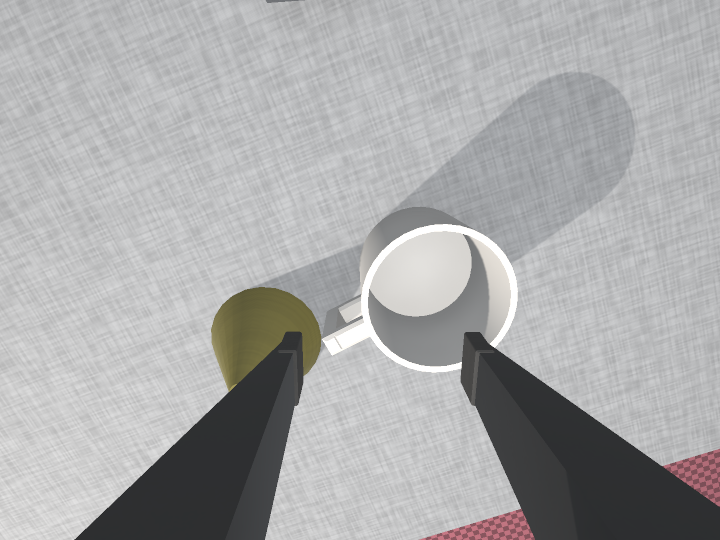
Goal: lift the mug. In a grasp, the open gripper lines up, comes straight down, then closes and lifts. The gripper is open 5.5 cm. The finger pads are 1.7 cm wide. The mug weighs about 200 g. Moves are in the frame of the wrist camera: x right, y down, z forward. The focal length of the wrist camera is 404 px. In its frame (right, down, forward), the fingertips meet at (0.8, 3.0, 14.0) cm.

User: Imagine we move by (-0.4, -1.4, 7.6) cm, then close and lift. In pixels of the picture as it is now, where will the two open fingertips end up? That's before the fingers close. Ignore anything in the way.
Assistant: (315, 301) and (418, 301)

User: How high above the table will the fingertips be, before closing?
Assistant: 7.2 cm

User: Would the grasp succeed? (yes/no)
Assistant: yes
